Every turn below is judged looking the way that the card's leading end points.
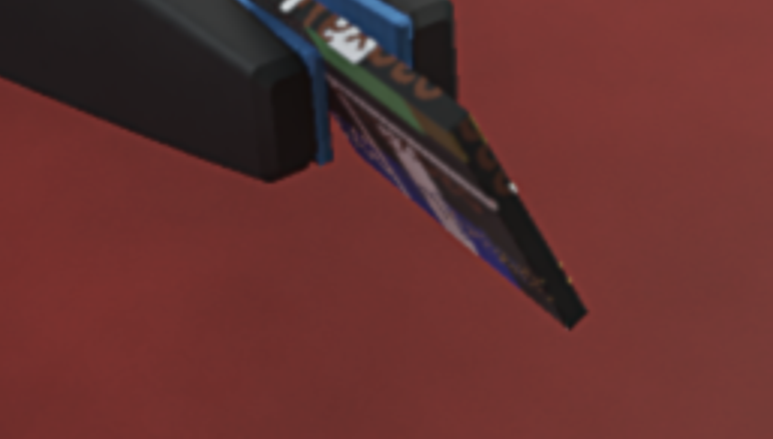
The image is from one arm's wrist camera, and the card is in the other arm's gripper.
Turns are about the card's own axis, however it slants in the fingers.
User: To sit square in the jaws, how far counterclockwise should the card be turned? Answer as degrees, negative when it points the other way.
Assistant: 25.4
